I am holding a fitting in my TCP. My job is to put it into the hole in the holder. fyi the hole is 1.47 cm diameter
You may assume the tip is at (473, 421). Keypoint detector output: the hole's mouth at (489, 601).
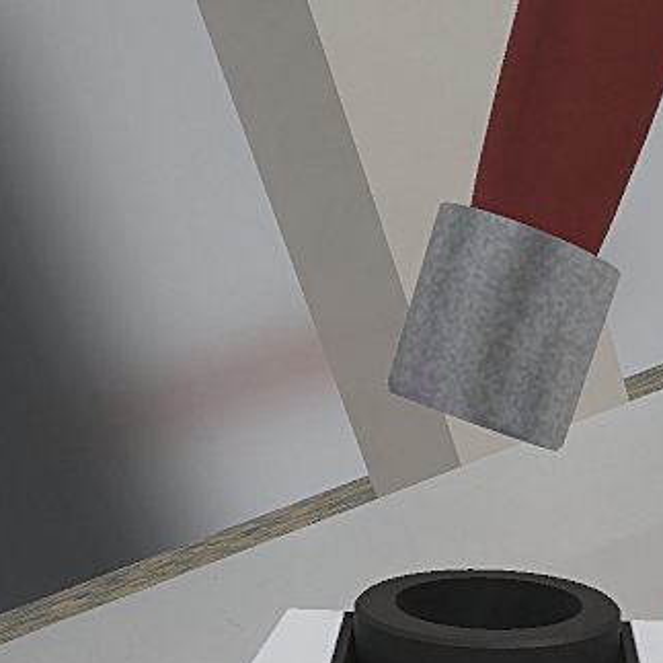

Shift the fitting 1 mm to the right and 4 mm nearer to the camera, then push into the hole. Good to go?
Not yet. Swing the fitting's back end 17 degrees to the left and 7 degrees nearer to the camera, pivoting on its tip. Then make that move, and guide it straight in.
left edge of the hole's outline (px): (394, 598)
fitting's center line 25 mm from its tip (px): (581, 84)
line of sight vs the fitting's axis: 89 degrees
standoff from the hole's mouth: 13 mm
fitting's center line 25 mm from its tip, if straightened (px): (480, 51)
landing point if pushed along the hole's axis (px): (471, 587)
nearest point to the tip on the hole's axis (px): (493, 429)
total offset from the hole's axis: 4 mm
